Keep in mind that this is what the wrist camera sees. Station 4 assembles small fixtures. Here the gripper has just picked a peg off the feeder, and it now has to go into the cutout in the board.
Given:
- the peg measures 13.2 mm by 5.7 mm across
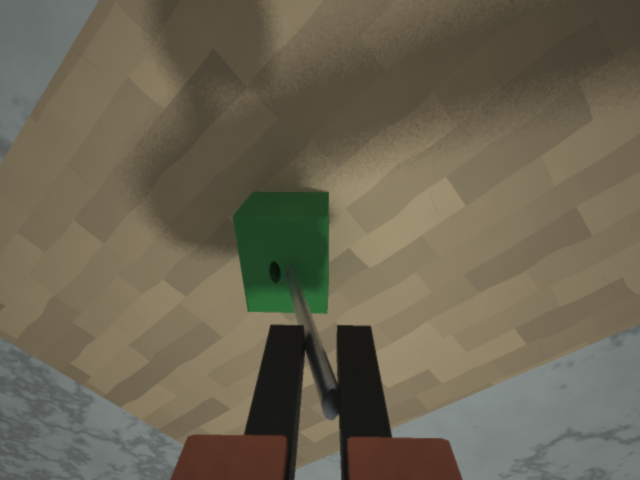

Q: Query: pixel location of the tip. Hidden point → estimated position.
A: (290, 275)

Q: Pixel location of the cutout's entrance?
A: (274, 272)

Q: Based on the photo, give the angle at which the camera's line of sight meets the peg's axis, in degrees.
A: 28

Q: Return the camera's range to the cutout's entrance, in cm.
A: 15.5 cm

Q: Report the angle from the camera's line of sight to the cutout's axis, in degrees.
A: 35

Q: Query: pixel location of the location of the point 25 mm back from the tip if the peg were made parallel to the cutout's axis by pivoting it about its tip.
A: (282, 307)

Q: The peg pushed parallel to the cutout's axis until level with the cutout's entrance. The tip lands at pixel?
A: (290, 272)

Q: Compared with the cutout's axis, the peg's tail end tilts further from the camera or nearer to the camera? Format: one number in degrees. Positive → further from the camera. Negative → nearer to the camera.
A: -11

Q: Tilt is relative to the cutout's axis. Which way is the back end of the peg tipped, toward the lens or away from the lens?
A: Toward the lens

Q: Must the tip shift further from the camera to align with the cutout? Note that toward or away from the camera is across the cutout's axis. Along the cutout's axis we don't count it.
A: Yes

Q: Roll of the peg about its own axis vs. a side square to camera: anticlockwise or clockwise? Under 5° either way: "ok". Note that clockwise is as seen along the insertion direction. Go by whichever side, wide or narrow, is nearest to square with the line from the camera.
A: Clockwise

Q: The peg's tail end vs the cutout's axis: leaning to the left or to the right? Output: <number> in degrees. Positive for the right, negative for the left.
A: 14

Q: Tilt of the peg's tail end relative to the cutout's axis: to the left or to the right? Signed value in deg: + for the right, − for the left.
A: 14
